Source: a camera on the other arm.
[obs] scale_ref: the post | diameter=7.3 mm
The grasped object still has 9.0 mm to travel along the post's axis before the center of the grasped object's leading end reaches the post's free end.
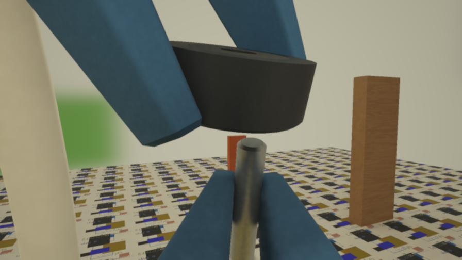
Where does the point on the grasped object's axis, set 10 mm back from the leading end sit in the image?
(237, 62)

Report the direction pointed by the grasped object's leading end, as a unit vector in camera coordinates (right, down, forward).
[-0.13, 0.93, 0.35]

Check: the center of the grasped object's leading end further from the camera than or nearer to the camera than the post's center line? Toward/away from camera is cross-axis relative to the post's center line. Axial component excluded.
nearer

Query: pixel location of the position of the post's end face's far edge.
(252, 137)

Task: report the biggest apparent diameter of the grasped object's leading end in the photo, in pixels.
146 px

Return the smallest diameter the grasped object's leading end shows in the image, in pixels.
41 px

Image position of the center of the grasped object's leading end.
(231, 107)

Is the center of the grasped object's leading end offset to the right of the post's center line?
no

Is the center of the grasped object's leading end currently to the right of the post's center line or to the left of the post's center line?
left

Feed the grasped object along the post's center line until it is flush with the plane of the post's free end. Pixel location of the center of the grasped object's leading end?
(229, 144)

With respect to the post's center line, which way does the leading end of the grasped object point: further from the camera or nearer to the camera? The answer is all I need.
nearer

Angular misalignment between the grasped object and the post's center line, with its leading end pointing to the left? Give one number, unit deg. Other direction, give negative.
4
